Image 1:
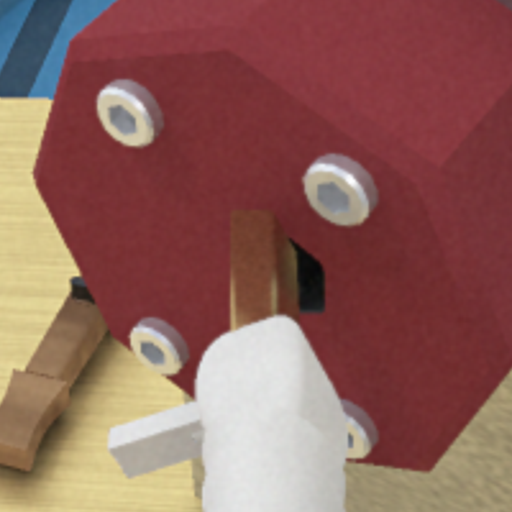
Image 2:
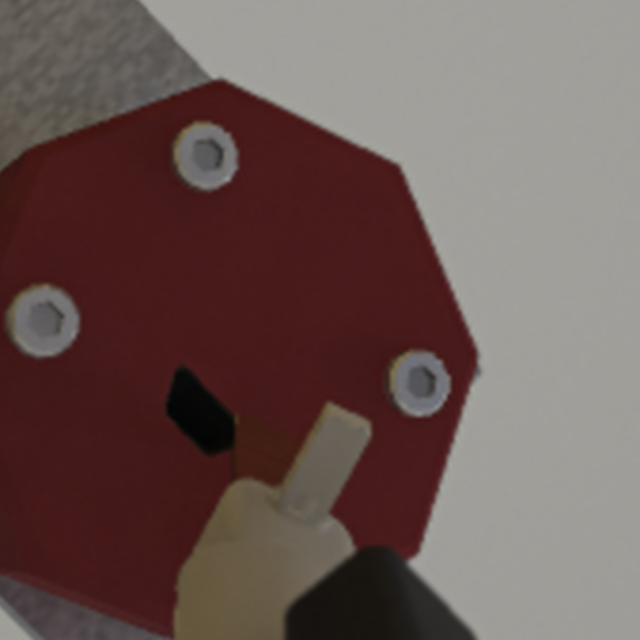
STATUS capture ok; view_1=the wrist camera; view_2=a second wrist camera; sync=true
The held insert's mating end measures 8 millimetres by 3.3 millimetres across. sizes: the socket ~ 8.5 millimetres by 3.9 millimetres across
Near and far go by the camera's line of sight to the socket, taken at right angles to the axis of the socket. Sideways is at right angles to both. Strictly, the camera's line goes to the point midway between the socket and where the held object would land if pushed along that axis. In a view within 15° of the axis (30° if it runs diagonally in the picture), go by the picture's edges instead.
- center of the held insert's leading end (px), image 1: (266,237)
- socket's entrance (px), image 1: (303,281)
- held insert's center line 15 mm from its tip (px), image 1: (270,359)
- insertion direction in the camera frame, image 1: [0.58, -0.59, 0.56]
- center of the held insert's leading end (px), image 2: (270,444)
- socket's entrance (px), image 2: (201,416)
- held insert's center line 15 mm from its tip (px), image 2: (270,528)
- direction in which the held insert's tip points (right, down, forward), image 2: [0.00, -0.25, 0.97]
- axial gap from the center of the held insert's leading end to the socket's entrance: 2 mm
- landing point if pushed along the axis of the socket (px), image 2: (261,445)
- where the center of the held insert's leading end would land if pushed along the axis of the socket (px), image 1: (280,223)
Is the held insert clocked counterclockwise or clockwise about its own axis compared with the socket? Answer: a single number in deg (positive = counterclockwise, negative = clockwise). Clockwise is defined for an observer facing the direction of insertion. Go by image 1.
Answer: +22
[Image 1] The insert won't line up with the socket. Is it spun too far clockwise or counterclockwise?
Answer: It's spun 22° too far counterclockwise.
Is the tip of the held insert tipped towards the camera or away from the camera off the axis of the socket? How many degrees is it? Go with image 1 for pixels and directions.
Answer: 23 deg away
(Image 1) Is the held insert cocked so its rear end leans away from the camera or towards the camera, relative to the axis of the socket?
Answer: towards
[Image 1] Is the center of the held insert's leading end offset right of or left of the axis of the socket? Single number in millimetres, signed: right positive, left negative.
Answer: -5
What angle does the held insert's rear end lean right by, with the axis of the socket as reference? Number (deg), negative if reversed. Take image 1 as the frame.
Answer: +26
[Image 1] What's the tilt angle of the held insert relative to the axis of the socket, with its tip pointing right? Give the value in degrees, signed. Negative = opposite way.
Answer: -26
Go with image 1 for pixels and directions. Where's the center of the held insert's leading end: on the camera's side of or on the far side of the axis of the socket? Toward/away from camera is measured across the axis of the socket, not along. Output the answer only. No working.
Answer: camera's side
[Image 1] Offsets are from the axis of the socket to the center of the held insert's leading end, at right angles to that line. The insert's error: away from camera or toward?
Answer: Toward the camera.
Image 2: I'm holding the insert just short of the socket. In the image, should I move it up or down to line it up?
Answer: up
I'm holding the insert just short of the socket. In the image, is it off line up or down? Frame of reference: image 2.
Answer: down
